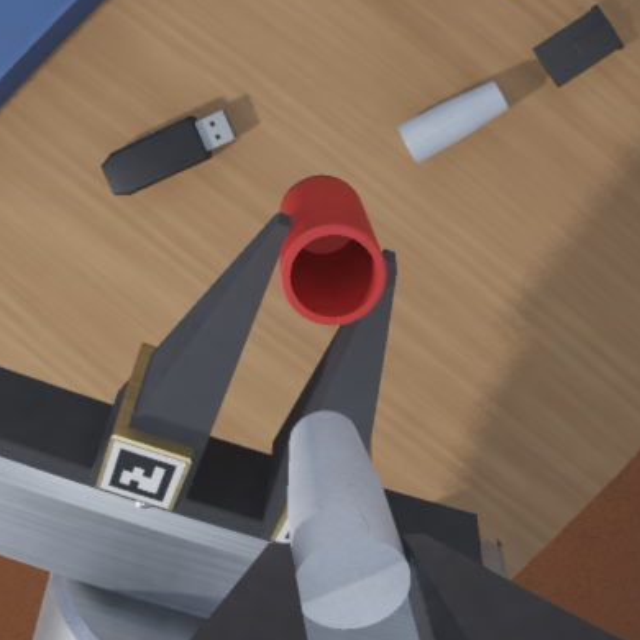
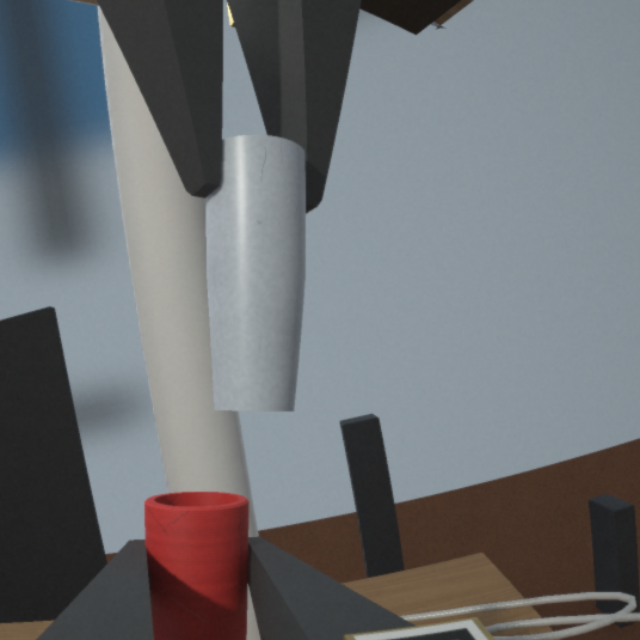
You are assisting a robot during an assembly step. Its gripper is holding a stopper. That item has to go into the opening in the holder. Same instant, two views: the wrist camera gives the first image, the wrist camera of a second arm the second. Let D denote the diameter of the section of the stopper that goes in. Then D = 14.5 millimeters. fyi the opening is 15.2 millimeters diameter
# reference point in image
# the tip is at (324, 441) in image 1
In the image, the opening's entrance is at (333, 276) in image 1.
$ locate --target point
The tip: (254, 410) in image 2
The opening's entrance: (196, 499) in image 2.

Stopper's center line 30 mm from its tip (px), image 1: (344, 547)
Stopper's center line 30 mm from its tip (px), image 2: (255, 207)
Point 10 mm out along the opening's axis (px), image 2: (196, 443)
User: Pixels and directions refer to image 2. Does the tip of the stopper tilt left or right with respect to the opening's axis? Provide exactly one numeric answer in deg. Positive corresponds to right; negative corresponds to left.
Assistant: -2
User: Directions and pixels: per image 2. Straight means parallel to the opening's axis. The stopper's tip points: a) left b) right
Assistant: a
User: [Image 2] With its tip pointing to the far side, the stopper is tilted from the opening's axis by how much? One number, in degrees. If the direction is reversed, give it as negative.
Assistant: -1
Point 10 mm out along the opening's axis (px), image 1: (337, 296)
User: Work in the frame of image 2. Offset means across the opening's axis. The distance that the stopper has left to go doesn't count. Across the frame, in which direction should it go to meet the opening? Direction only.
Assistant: left
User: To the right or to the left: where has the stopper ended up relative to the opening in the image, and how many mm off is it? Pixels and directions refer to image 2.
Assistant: To the right, 9 mm
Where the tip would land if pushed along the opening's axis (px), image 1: (319, 397)
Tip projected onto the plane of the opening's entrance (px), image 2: (254, 523)
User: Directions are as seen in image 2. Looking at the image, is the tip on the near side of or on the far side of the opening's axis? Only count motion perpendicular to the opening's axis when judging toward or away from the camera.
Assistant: Near side
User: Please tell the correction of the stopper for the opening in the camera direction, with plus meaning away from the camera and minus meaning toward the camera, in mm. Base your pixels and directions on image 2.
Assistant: +22 mm
